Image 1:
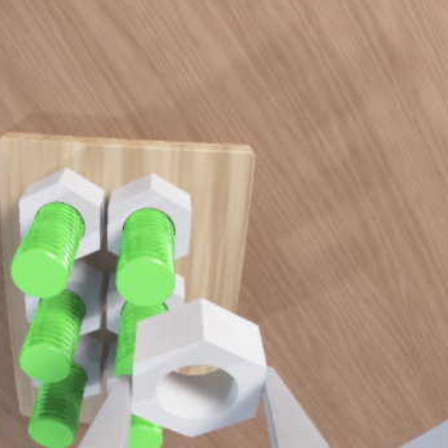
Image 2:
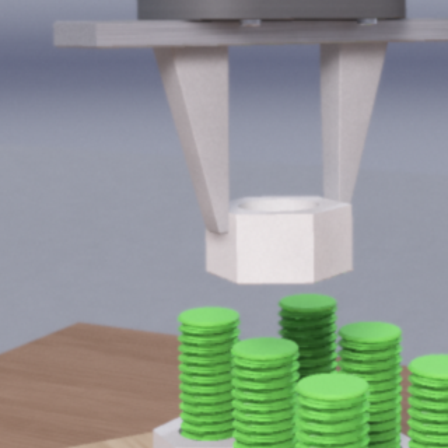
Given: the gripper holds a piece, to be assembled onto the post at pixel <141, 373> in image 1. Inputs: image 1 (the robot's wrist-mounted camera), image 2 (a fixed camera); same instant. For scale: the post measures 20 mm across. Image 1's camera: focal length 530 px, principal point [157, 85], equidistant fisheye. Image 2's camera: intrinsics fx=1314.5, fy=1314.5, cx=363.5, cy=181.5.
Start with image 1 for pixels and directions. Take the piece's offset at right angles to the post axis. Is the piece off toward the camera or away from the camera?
toward the camera
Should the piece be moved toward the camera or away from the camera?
away from the camera
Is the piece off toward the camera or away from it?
toward
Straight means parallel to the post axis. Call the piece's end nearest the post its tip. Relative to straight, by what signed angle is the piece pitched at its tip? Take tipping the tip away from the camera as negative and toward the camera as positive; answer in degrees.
+2.3°
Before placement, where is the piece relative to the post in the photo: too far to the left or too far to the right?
It's too far to the right.
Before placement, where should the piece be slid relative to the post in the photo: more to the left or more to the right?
It should be slid more to the left.
